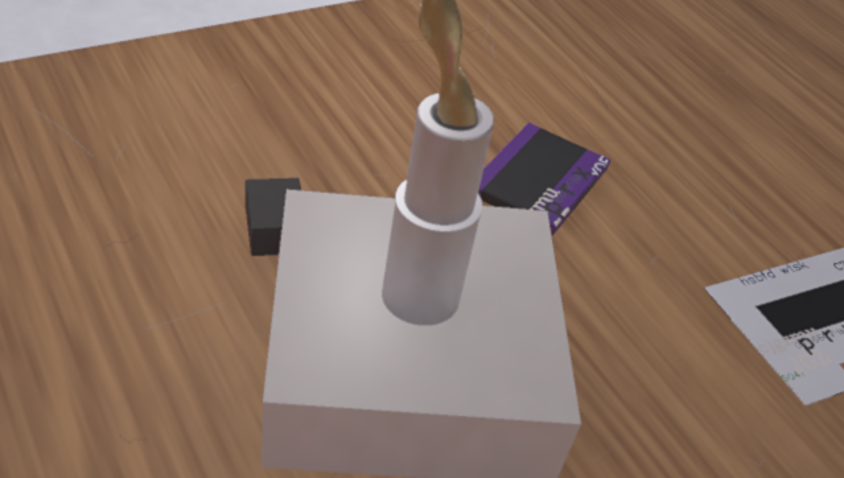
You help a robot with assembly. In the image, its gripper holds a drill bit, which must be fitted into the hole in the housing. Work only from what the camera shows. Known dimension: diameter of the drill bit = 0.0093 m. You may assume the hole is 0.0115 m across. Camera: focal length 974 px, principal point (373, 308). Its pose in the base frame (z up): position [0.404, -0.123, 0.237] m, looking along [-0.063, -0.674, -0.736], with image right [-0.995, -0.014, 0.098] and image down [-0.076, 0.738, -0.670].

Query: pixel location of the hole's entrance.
(456, 114)
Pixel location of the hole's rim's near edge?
(453, 128)
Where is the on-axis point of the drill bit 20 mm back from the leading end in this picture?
(445, 49)
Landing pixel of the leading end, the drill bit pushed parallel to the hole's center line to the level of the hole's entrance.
(457, 128)
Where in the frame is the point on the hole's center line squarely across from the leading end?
(457, 106)
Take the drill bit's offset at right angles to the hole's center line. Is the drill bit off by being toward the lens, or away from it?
Toward the lens, 5.6 mm.
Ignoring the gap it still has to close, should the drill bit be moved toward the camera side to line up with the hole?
No
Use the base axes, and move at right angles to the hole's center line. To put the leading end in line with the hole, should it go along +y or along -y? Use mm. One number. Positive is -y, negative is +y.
5.7
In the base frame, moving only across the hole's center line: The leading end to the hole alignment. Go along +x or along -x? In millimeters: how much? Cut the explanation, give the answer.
0.0 mm
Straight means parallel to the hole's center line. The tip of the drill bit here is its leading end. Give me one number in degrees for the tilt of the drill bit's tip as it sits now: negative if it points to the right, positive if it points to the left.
-18°
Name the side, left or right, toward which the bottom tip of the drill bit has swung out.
right
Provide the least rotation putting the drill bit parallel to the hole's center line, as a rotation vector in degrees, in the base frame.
[1, -18, 0]
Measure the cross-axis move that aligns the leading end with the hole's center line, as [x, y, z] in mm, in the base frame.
[0.0, -5.7, 0.0]
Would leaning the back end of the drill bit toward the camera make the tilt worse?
Yes
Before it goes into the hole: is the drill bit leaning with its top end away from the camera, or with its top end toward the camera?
toward
